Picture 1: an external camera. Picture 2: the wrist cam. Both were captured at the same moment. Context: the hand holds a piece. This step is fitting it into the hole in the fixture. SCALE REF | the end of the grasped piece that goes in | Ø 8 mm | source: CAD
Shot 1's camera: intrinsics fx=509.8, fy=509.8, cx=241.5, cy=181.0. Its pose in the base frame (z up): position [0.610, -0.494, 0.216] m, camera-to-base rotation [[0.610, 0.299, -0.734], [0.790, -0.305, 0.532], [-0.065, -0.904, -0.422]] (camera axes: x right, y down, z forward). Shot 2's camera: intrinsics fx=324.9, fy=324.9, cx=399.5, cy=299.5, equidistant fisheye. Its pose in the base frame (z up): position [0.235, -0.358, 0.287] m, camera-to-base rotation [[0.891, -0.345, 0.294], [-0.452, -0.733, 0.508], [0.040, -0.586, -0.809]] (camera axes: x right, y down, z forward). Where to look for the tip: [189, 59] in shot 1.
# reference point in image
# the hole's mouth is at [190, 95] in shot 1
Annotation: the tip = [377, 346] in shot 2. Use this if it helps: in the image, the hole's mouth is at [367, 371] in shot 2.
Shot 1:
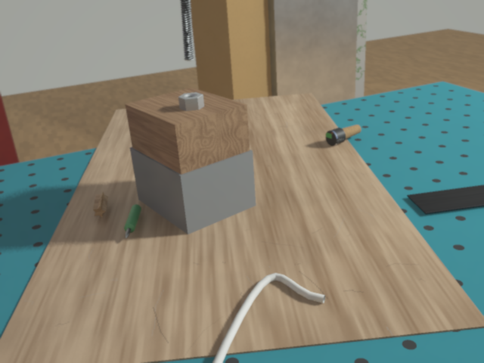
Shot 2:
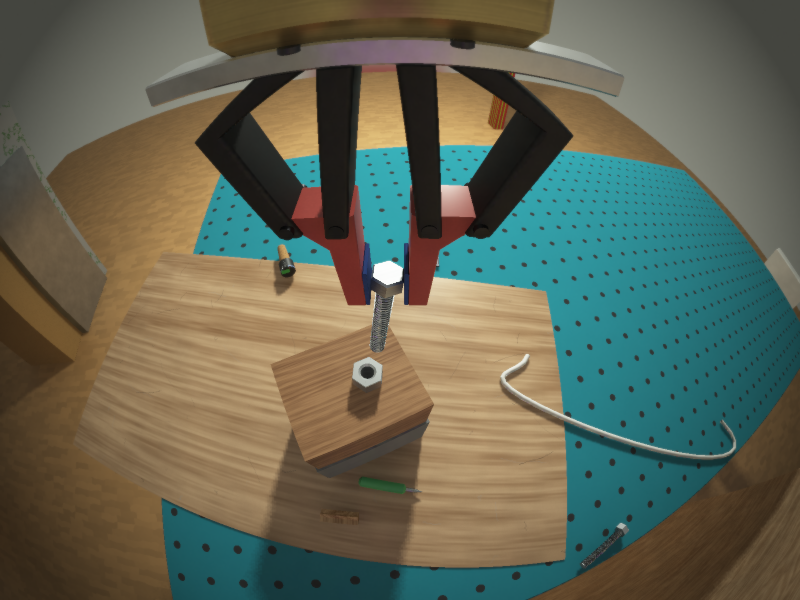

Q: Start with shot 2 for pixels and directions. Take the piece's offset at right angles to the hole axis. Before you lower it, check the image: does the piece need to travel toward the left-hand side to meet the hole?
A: Yes
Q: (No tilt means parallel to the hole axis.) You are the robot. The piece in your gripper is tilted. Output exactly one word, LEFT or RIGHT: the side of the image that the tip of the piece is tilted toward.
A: LEFT
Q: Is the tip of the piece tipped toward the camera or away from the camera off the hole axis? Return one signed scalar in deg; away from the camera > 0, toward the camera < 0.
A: -1
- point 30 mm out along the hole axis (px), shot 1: [186, 58]
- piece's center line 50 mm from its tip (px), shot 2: [386, 284]
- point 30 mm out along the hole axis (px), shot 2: [364, 348]
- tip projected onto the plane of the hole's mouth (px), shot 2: [378, 369]
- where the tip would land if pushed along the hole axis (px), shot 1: [193, 97]
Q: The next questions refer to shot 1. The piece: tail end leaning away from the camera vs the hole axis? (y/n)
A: no
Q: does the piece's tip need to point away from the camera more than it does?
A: no
